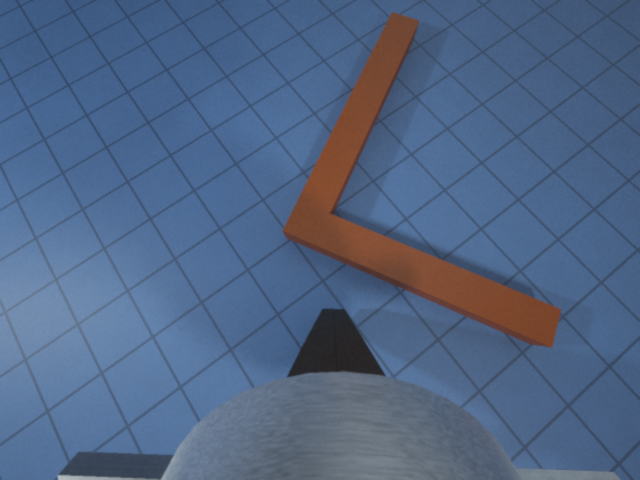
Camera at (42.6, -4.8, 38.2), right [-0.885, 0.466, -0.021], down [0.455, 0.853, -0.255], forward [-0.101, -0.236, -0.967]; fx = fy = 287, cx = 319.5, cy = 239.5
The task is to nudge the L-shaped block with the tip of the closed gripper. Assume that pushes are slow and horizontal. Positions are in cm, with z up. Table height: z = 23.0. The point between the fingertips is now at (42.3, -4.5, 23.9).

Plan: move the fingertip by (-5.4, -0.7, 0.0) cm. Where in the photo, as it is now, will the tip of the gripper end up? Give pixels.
(420, 253)

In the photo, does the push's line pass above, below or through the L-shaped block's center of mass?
Below it

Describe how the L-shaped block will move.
It slides, and turns counterclockwise by about 15° (seen from above).
